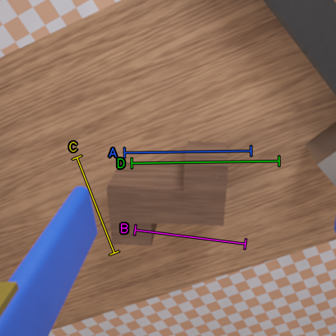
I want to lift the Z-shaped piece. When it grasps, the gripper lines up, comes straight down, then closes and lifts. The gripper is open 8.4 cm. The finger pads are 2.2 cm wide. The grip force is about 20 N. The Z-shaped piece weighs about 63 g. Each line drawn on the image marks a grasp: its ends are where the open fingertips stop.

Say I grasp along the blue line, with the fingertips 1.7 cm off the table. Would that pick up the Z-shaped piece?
Yes.
